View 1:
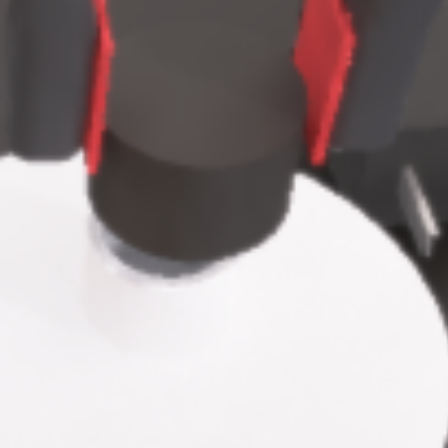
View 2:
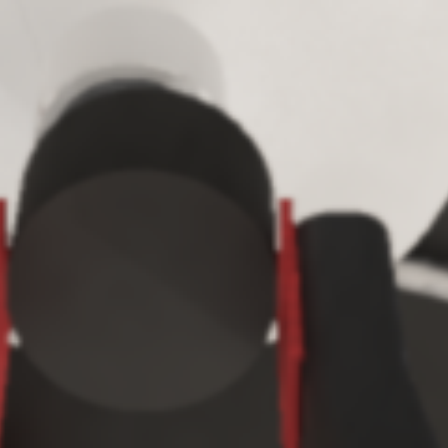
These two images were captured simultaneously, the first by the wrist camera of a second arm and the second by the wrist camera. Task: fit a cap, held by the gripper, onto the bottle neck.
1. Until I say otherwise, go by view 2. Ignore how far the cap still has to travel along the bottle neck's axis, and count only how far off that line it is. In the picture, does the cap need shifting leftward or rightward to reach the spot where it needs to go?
It needs shifting leftward.

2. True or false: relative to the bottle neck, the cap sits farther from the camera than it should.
True

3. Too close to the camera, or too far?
Too far.
